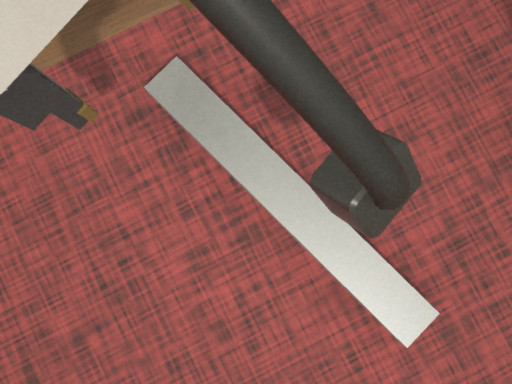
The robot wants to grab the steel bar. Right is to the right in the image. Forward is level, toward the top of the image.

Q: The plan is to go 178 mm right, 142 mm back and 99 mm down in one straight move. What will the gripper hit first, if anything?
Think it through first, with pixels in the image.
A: Path of the gripper's tip: [135, 54] to [405, 290]
Height above the table: 81 mm to -17 mm
After 205 mm, a finger hits the table at [320, 299].
Answer: The table
